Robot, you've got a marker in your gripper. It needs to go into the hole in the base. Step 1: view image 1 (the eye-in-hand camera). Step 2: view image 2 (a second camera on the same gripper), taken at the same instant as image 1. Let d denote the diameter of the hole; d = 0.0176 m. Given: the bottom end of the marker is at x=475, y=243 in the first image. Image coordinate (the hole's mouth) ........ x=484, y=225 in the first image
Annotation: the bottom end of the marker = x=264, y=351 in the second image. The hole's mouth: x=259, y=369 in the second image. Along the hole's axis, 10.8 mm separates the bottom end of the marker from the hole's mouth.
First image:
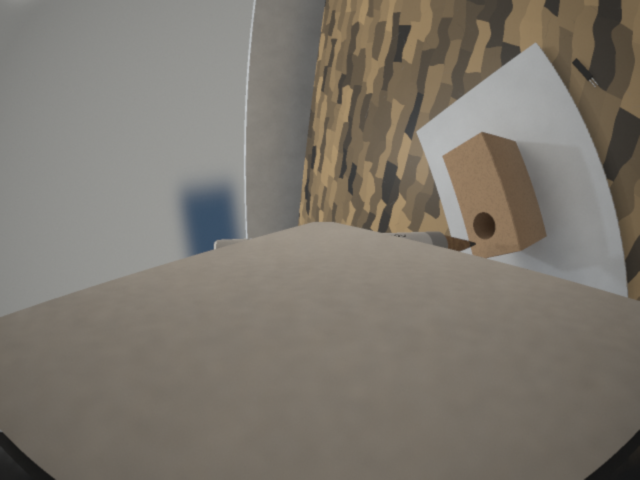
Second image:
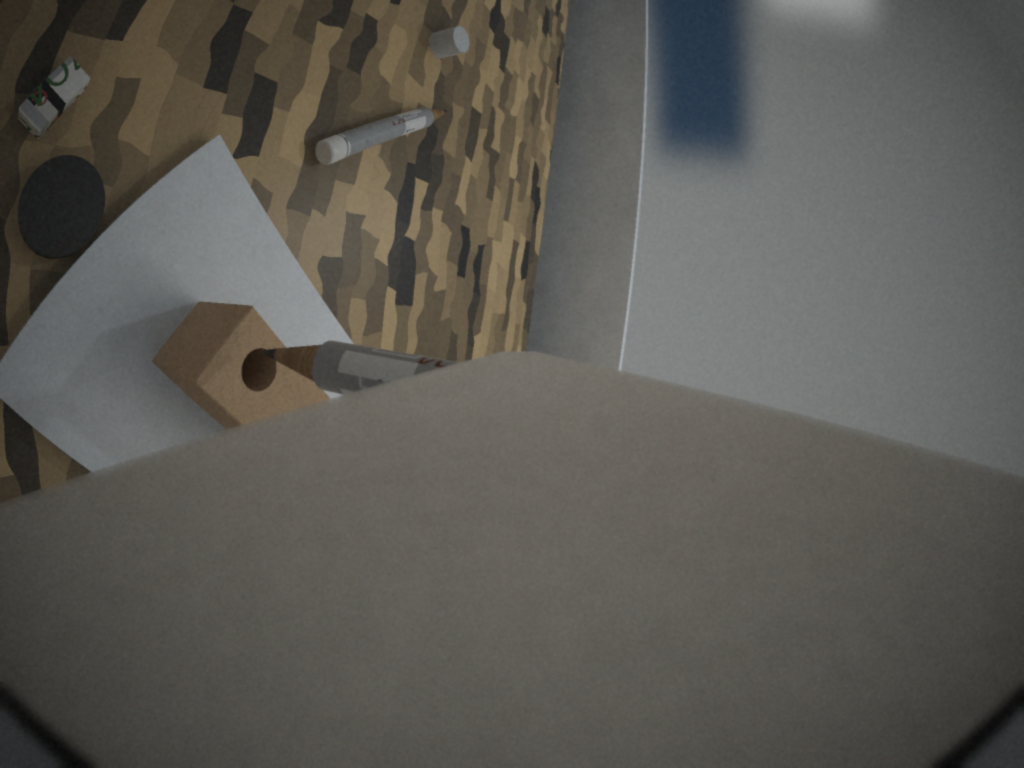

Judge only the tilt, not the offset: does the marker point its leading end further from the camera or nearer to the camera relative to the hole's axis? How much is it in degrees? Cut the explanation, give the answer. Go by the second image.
nearer, 10°

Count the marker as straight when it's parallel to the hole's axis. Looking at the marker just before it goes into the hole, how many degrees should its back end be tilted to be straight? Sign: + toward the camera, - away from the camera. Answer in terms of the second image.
+10°

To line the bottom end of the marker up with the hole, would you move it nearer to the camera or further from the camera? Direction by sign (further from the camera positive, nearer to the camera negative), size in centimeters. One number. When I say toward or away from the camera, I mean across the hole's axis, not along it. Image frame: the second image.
0.65

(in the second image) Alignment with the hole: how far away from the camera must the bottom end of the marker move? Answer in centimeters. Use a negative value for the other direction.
0.65
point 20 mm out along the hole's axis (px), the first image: x=467, y=230
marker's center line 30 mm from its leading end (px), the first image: x=441, y=246
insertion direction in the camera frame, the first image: [0.90, -0.17, 0.40]
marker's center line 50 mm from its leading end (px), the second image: x=370, y=373
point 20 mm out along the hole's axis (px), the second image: x=286, y=377
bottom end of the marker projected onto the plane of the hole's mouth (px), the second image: x=251, y=348
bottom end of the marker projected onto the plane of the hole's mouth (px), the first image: x=483, y=240
